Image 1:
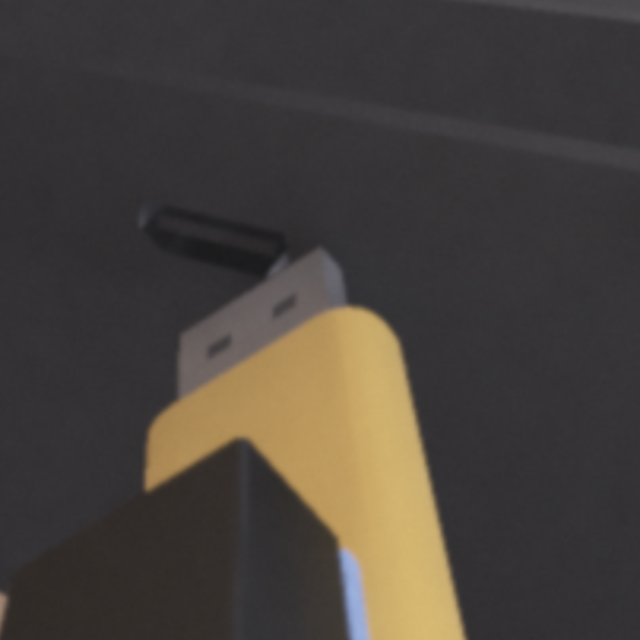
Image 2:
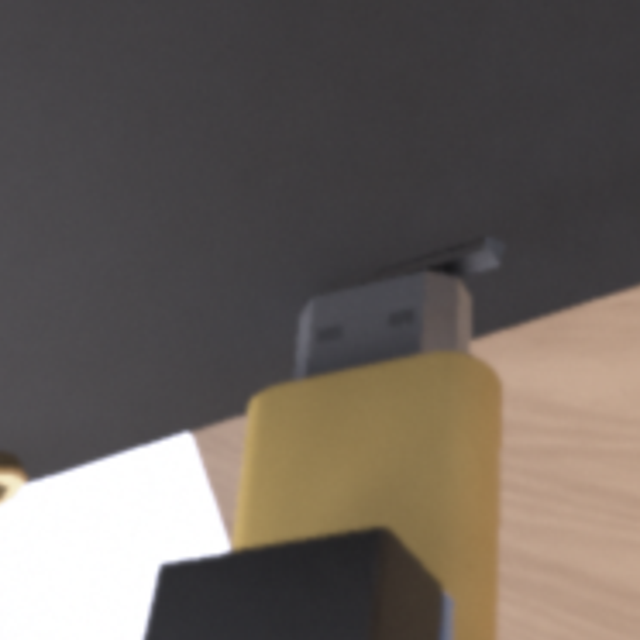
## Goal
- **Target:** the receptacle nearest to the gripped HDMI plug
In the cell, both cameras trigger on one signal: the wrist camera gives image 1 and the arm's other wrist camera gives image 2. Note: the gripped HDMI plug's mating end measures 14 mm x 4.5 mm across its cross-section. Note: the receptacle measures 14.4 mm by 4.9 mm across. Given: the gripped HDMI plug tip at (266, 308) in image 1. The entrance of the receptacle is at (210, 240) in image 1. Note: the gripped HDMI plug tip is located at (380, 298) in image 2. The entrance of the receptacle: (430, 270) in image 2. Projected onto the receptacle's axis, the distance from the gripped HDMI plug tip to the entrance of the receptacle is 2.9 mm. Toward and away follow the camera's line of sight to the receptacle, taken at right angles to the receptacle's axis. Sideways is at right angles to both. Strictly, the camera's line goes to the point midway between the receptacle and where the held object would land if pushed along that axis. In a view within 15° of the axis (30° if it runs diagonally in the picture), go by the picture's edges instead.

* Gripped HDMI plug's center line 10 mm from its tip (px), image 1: (272, 402)
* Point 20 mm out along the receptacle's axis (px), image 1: (76, 400)
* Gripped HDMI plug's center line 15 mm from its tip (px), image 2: (369, 460)
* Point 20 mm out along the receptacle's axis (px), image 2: (538, 466)
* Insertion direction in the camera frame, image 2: [-0.44, -0.86, 0.28]
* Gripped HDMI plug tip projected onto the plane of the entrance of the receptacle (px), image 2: (365, 270)
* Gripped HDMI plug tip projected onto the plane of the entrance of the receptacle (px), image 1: (281, 286)

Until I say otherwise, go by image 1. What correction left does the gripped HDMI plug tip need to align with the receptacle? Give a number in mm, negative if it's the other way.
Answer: 6.8

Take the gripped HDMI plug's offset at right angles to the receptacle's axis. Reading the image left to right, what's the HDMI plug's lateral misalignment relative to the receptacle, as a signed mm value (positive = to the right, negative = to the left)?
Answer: +6.8 mm

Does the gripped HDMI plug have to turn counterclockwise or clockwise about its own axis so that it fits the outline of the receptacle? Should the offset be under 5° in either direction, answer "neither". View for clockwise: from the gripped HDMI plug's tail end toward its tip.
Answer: Clockwise

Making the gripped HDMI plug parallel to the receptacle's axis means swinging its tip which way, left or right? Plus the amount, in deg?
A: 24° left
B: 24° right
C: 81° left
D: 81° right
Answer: B

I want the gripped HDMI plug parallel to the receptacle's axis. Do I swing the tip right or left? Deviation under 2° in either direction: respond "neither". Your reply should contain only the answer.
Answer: Right

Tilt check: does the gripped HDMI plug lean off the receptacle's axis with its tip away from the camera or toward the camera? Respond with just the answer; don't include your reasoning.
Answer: Away

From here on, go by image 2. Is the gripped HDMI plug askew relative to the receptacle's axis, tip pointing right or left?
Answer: Right

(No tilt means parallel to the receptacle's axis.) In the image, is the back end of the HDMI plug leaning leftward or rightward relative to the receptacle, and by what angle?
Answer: Leftward, 25°
